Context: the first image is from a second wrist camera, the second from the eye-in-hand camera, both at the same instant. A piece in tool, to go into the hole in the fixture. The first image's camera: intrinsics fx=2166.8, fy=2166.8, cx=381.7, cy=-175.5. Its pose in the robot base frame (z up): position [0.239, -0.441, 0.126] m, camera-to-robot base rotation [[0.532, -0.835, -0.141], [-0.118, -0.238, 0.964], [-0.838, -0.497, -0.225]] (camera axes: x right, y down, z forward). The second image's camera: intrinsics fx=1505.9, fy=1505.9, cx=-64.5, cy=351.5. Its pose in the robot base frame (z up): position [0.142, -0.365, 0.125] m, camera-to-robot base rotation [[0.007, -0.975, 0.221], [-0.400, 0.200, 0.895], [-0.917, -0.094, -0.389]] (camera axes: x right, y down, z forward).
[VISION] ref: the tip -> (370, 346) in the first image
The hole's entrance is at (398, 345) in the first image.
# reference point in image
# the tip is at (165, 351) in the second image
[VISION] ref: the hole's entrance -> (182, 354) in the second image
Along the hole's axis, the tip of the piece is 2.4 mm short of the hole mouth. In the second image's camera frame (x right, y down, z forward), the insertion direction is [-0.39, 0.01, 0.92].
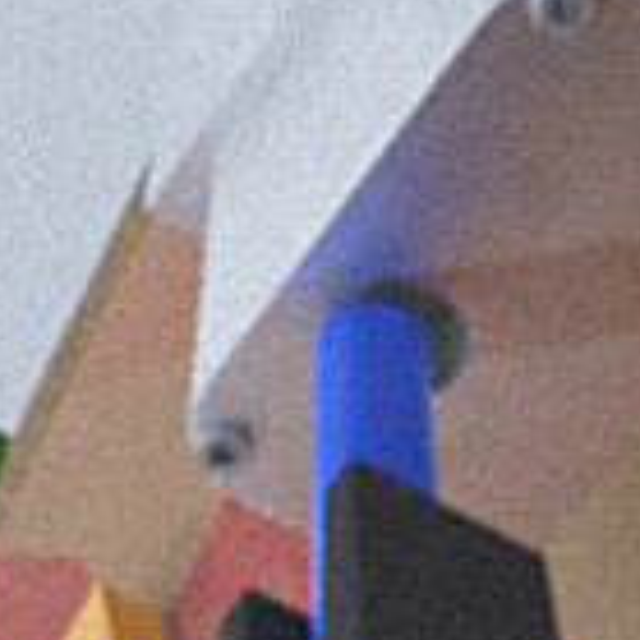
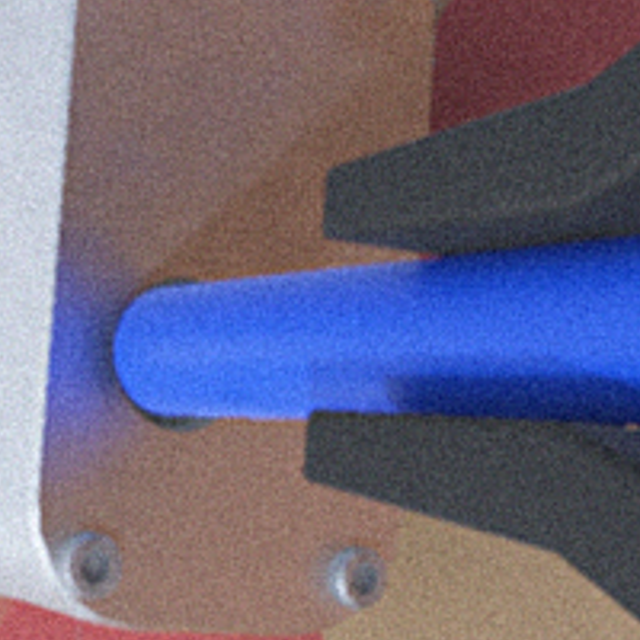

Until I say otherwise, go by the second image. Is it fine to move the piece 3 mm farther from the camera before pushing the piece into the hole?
Yes. It's already straight, so go ahead.
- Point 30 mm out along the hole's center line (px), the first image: (406, 573)
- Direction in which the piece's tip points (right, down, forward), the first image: [-0.03, -0.39, 0.92]
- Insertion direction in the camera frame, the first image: [-0.01, -0.39, 0.92]
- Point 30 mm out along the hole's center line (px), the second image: (422, 350)
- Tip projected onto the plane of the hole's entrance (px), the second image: (150, 351)
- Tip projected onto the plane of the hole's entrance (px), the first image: (370, 331)
